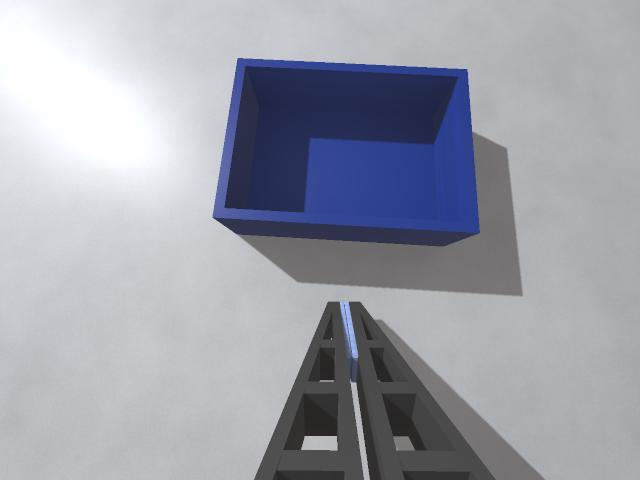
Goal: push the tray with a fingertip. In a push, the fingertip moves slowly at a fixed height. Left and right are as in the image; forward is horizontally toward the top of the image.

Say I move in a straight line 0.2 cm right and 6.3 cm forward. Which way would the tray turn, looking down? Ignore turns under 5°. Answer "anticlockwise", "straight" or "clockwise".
straight
